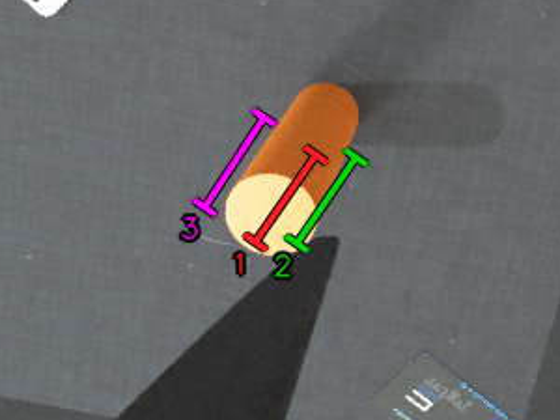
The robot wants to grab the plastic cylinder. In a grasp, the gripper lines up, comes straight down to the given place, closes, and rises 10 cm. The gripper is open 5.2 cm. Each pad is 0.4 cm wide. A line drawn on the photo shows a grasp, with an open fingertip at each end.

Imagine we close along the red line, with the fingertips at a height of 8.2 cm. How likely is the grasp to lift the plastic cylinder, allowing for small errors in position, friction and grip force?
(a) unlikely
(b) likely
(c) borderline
b
